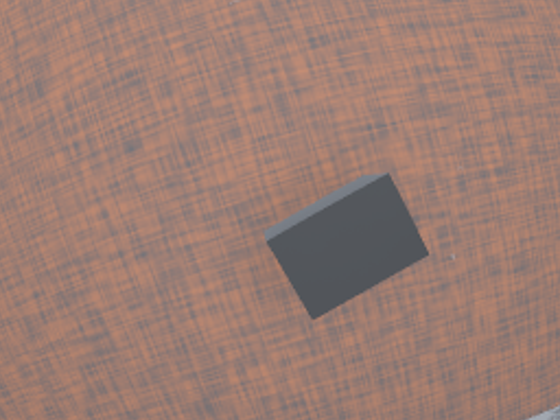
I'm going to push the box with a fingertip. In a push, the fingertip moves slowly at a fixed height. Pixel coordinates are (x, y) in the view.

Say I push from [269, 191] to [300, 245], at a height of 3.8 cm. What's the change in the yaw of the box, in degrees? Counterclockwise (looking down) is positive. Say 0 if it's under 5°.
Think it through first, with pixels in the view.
In the view, it goes mostly down.
The center of mass is at [340, 241]. Projected to the push's height, it's at [345, 244].
The push's line passes left of the center of mass.
Pushing down, left of the center of mass, turns it counterclockwise.
Answer: 22
